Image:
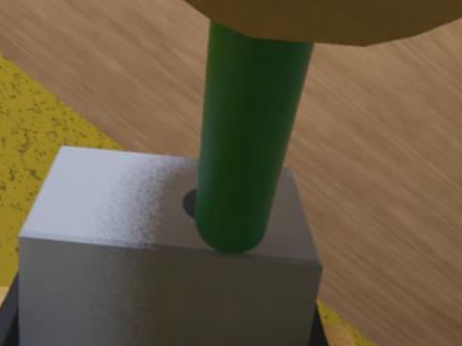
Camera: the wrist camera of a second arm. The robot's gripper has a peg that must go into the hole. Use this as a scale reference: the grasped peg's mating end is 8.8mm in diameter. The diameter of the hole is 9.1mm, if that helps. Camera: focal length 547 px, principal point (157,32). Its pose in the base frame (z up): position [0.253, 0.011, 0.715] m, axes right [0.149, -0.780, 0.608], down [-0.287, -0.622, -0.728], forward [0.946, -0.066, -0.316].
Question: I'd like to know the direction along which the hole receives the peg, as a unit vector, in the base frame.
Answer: [0.00, -0.56, -0.83]
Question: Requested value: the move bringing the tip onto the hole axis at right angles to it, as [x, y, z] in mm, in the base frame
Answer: [7.6, 1.6, -1.1]
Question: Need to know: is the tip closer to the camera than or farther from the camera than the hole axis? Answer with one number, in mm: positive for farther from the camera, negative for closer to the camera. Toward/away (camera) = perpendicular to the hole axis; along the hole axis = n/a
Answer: -8
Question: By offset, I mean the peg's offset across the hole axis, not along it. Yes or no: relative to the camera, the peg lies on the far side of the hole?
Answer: No
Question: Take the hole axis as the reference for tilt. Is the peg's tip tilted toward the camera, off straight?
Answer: No.
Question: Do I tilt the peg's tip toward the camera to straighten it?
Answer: Yes.
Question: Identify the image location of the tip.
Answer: (230,219)
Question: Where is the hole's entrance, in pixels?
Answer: (215,205)
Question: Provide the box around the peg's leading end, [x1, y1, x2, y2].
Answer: [194, 187, 266, 254]
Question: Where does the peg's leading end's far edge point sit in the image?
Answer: (234,187)
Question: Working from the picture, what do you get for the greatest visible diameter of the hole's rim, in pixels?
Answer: 67
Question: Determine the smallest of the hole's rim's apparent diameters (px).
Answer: 39
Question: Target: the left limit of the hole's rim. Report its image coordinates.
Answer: (182,200)
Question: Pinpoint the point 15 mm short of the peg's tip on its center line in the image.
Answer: (242,146)
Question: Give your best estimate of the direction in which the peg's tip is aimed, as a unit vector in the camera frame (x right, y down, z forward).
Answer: [0.01, 0.73, 0.68]
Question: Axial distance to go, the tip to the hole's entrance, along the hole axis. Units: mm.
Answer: 4 mm
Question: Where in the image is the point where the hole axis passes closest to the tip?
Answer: (217,182)
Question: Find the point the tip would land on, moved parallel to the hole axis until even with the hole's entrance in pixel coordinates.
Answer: (227,243)
